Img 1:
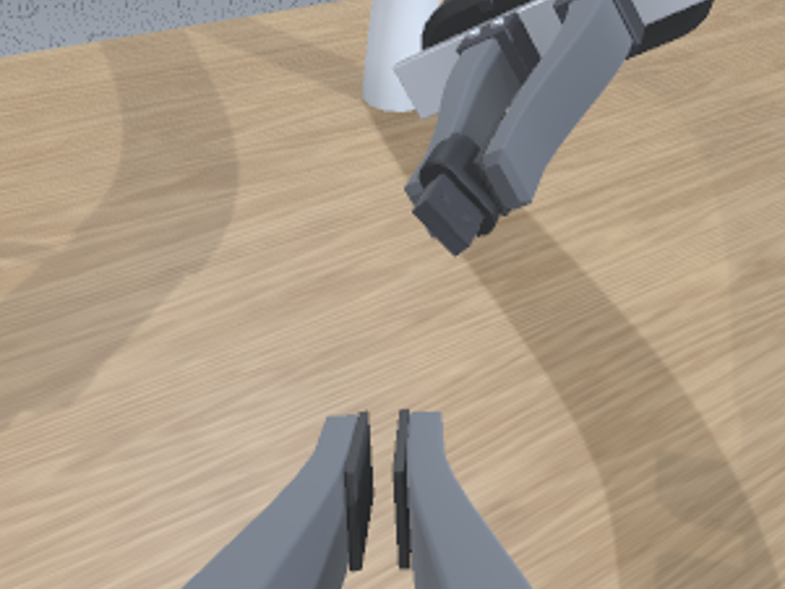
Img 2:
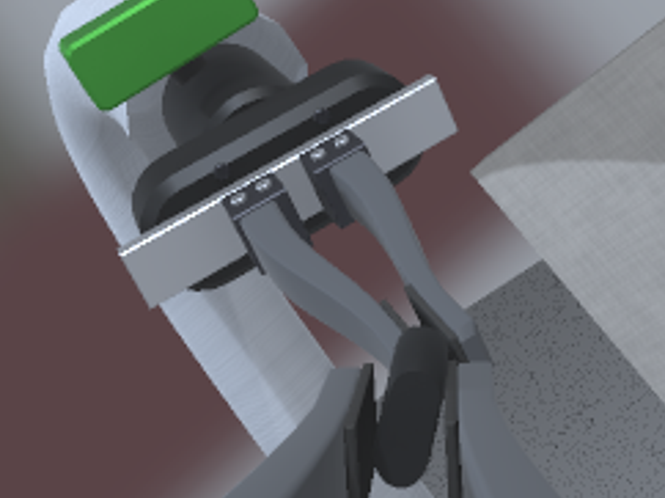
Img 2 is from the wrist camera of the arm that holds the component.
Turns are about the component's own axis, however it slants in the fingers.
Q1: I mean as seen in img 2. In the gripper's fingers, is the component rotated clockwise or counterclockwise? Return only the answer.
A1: clockwise
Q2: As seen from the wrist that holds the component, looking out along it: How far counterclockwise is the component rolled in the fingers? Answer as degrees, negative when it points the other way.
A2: -16.0
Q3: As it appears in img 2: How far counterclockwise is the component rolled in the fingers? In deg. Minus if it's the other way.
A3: -16.0
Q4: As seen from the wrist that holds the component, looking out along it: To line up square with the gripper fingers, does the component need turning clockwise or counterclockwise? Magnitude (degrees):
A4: counterclockwise, 16.0°
